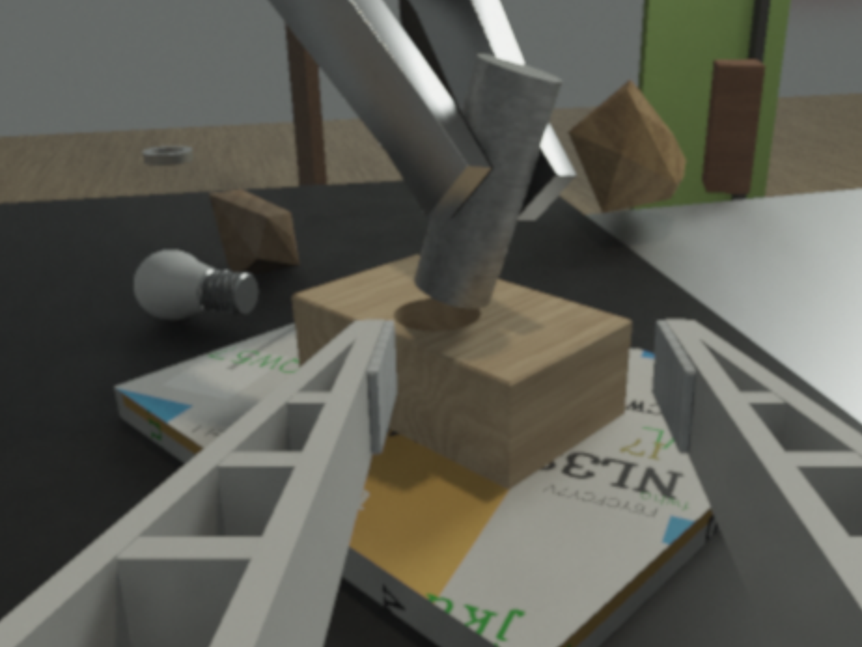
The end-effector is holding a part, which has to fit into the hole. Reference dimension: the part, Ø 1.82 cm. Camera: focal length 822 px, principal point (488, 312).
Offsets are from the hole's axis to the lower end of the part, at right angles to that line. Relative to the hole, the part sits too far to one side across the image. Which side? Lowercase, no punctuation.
right
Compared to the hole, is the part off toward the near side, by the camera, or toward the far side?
Toward the near side, 5.2 mm.
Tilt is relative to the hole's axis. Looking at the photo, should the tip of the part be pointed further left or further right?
It should be pointed further right.
